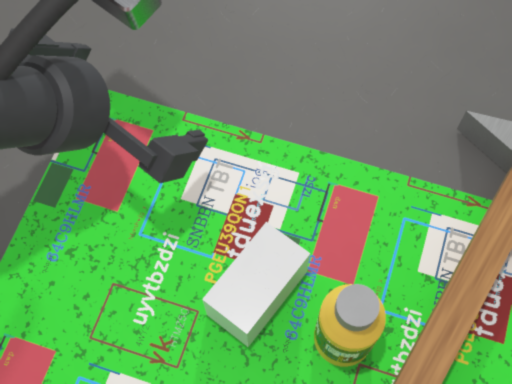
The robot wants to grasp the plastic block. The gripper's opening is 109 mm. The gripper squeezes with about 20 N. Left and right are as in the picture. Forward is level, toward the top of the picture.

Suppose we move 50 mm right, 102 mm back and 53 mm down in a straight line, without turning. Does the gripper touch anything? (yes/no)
yes
